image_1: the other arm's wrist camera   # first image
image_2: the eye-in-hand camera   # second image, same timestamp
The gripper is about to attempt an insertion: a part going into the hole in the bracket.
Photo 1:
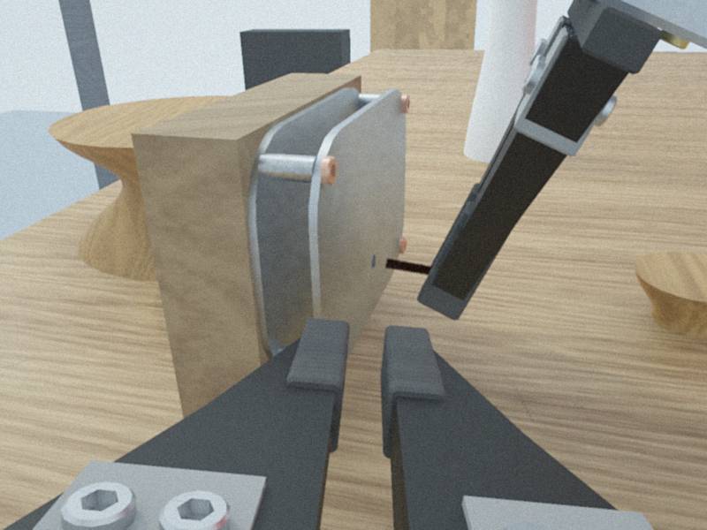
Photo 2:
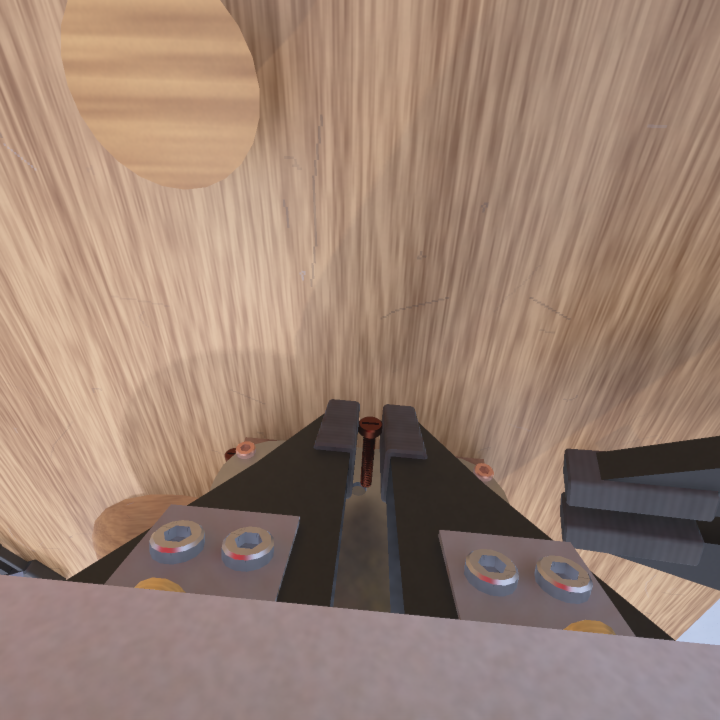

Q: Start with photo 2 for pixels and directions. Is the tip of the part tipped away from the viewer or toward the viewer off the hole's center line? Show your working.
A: If it were straight, the part would be seen about 38° from end-on
It's seen about 43° from end-on
Its back end leans 43 - 38 = 5° away from the viewer, so its tip points toward the viewer
Answer: toward
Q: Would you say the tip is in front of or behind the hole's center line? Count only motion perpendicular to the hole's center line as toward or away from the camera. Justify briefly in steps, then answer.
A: Photo 2: tip at (365, 483), hole at (358, 488)
Photo 1: tip at (386, 263), hole at (373, 262)
Let g be the gap along the axis, d the offset away from photo 2's camera, and s the offset to the right in photo 2
s ≈ 1.8 mm
In photo 2 it looks 1.5 mm out along the axis: 0.61 g + 0.79 d - 0.01 s = 1.5
In photo 1 it looks 3.3 mm out along the axis: 0.97 g + 0.1 d - 0.21 s = 3.3
Solving: g = 3.9 mm, d = -1.1 mm
Answer: in front
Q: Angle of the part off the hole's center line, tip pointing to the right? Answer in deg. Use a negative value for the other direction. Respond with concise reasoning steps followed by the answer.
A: Tip at (365, 483)
10 mm back along its center line: (368, 454)
If it were straight, that would be at (368, 457)
The difference has a component of 1.0 px to the left
At about 4.14 px/mm, that's 1.0 / 4.14 = 0.2 mm
Its back end leans asin(0.2 / 10) = 1° that way, so its tip points to the right
Answer: 1
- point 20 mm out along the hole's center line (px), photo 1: (450, 271)
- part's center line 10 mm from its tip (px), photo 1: (425, 269)
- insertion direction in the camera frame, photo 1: [-0.96, -0.11, 0.27]
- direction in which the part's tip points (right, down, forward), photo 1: [-0.96, -0.17, 0.22]
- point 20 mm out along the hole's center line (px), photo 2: (363, 434)
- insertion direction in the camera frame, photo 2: [-0.06, 0.81, 0.59]
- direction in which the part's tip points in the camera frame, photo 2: [-0.05, 0.85, 0.52]
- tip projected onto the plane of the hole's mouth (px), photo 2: (364, 493)
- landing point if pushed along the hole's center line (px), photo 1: (371, 261)
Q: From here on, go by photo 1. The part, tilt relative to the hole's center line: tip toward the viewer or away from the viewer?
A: toward
